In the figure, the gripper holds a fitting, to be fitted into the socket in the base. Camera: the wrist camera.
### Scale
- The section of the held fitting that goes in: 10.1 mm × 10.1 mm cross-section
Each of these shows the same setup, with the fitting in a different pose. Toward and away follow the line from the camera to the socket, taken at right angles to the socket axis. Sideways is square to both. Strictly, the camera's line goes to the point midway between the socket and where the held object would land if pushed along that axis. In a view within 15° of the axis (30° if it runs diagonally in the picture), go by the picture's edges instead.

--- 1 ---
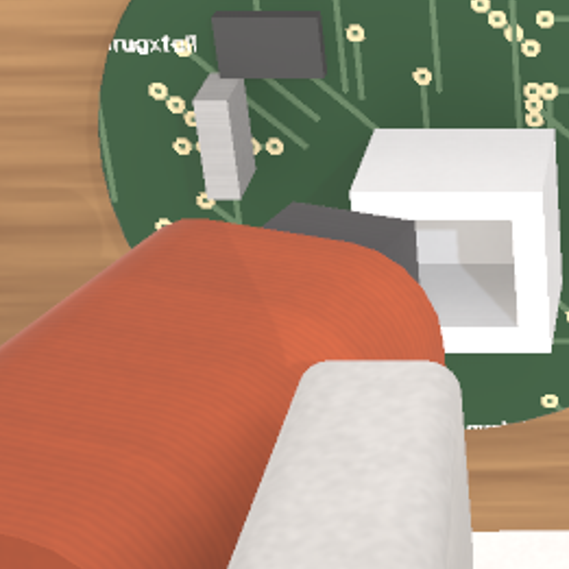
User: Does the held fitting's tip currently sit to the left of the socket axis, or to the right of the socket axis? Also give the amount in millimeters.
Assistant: Left, 7 mm
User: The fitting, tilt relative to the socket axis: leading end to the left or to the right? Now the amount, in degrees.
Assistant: Right, 17 degrees
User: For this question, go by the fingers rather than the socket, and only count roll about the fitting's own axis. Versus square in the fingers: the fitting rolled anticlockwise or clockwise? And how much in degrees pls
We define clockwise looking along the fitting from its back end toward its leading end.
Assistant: 0 degrees
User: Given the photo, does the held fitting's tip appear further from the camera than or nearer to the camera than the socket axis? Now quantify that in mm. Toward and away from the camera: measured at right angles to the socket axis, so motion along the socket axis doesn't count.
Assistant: Nearer, 6 mm

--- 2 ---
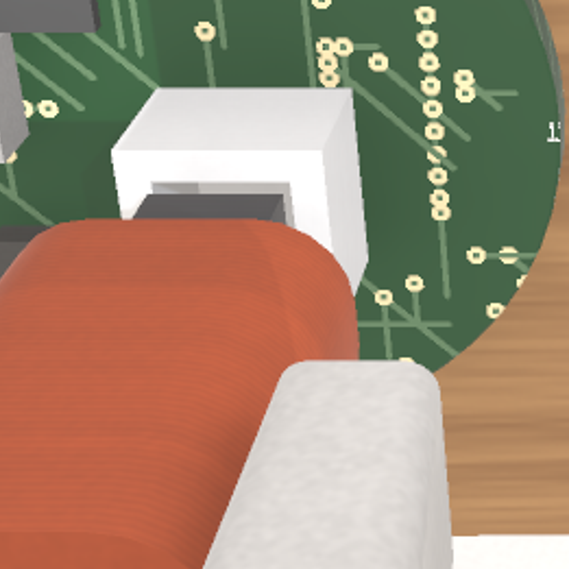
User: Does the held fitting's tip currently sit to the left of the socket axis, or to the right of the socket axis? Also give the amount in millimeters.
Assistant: 0 mm
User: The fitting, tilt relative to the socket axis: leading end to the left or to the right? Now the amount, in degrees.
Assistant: 0 degrees
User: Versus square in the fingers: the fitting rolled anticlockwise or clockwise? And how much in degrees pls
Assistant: 0 degrees
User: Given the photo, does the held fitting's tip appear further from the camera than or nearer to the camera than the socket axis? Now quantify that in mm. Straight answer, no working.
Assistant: 0 mm

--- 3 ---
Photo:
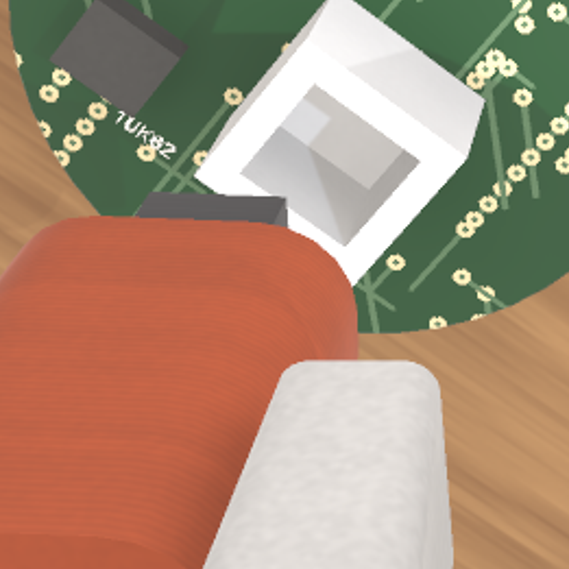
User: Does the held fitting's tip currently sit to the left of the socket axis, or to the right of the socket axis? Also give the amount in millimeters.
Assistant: Left, 4 mm
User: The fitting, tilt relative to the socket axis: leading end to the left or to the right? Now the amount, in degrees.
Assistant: 0 degrees
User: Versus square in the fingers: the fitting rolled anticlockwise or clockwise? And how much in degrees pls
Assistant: Clockwise, 3 degrees
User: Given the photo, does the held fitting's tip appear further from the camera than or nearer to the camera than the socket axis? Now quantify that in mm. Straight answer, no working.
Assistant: Further, 5 mm

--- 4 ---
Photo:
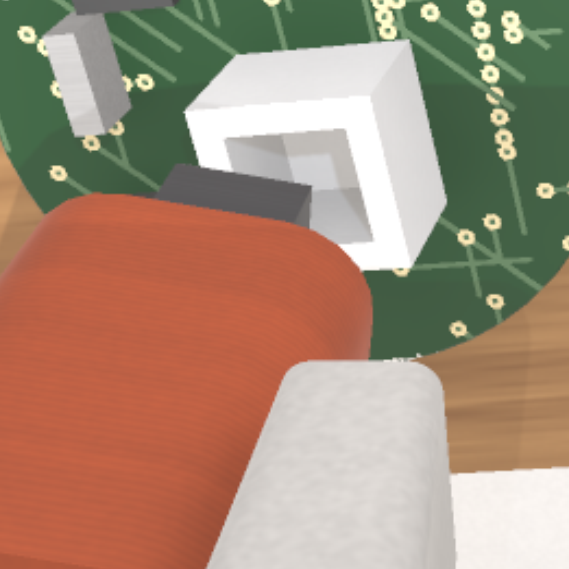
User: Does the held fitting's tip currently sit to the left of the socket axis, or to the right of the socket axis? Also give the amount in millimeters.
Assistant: Left, 2 mm
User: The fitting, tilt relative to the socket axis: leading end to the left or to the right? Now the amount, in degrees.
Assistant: Left, 5 degrees
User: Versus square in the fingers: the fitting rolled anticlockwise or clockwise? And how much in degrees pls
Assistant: Clockwise, 10 degrees
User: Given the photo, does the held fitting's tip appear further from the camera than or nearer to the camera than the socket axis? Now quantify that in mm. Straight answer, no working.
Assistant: Nearer, 2 mm

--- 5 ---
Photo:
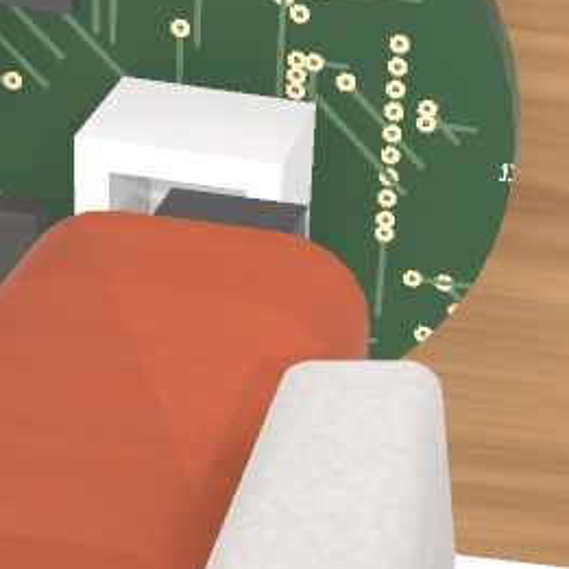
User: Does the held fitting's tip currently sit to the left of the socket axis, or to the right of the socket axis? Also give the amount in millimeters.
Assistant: Right, 5 mm
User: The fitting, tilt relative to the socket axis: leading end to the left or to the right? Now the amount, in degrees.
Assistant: Right, 1 degree
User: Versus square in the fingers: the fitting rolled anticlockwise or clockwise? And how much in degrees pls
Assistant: Clockwise, 8 degrees
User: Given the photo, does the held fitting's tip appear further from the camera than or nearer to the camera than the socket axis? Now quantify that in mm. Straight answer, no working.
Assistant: Nearer, 4 mm
